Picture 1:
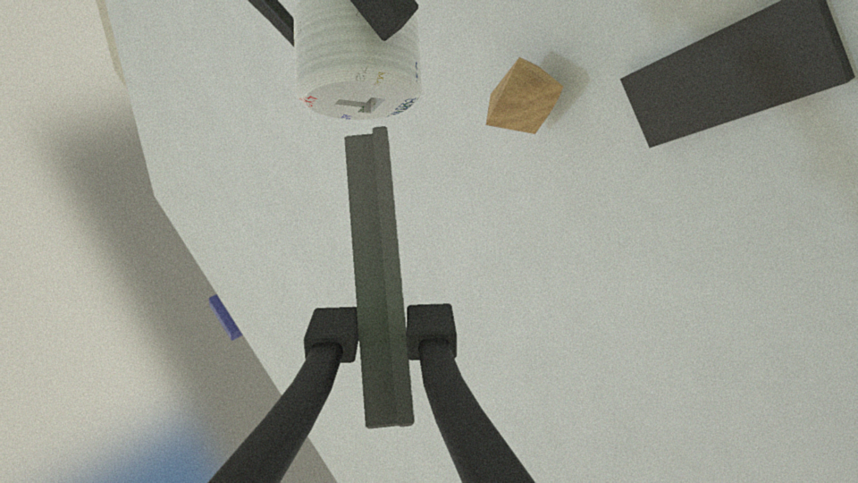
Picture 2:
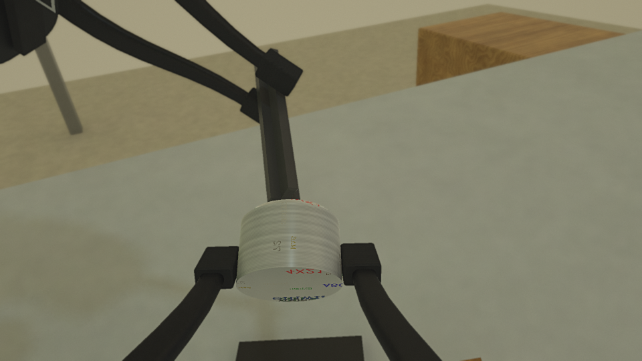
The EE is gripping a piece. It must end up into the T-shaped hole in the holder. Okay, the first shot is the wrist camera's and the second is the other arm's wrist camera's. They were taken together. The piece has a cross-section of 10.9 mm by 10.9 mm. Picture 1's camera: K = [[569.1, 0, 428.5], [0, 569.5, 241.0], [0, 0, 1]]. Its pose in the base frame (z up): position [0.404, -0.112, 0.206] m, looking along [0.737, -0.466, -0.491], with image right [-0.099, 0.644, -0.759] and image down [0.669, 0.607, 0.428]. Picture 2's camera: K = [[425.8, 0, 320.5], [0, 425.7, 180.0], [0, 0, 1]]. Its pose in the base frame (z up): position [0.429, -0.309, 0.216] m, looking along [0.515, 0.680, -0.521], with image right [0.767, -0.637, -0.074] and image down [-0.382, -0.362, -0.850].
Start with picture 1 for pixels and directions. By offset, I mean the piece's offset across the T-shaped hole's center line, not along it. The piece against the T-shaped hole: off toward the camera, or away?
toward the camera
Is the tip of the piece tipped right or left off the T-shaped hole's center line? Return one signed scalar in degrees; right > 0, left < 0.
-2.4
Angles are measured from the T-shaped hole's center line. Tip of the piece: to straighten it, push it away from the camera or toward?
Toward
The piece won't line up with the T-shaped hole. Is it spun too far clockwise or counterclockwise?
It's spun 24.0° too far counterclockwise.
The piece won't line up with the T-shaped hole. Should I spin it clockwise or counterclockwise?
Spin it 24.0° clockwise.
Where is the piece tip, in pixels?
[366, 135]
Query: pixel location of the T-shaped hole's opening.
[357, 104]
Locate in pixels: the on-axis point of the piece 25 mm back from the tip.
[374, 232]
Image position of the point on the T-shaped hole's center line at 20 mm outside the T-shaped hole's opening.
[360, 180]
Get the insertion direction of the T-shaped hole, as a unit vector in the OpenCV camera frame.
[-0.05, -0.99, 0.11]
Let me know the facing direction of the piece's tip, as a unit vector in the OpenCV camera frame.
[-0.10, -0.97, 0.22]
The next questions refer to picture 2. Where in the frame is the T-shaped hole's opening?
[295, 219]
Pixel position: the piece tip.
[287, 197]
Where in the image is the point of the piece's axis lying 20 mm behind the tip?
[281, 150]
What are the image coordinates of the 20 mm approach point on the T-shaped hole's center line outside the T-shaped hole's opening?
[295, 168]
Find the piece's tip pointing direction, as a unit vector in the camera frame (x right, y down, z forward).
[0.15, 0.84, -0.53]
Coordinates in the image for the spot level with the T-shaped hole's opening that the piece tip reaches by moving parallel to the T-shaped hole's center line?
[287, 221]
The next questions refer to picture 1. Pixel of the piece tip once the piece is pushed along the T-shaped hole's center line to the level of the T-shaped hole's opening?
[365, 101]
